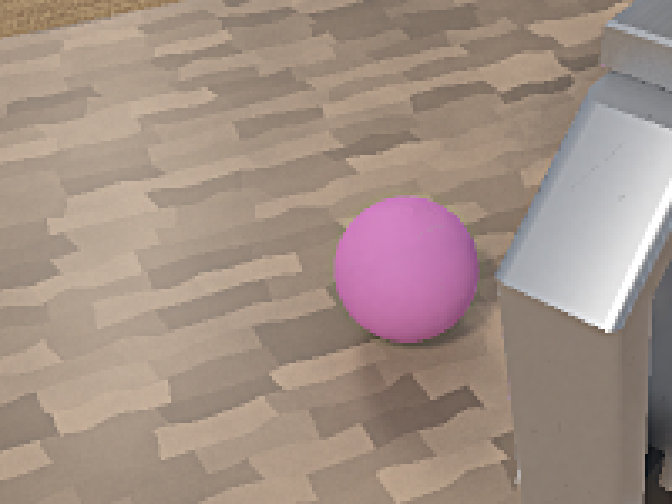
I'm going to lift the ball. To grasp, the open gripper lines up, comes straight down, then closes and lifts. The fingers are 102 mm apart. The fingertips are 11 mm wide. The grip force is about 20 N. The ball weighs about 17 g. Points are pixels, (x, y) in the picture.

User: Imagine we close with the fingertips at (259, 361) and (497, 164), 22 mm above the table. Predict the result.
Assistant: It's held firmly, and lifts cleanly.
